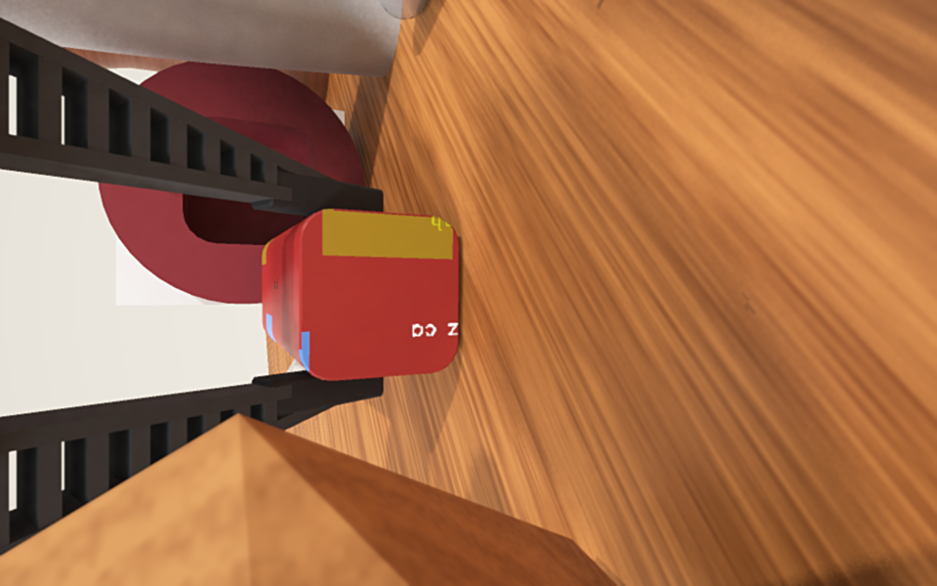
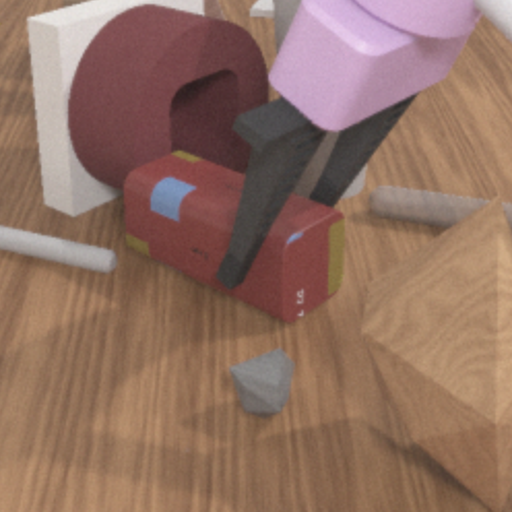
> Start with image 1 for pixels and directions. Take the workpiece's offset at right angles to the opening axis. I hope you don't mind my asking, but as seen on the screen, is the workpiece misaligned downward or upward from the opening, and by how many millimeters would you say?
Downward, 39 mm
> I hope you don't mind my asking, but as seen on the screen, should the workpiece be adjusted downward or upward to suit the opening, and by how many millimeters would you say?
Upward, 39 mm
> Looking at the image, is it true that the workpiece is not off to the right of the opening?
No
